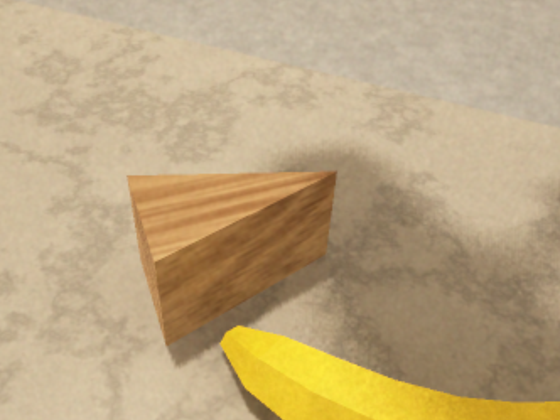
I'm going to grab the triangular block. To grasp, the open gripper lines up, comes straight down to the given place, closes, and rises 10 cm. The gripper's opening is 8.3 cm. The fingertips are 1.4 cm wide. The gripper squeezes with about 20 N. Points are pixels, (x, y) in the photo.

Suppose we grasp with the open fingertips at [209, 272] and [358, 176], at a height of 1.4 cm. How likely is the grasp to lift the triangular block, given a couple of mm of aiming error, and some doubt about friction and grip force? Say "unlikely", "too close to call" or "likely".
unlikely
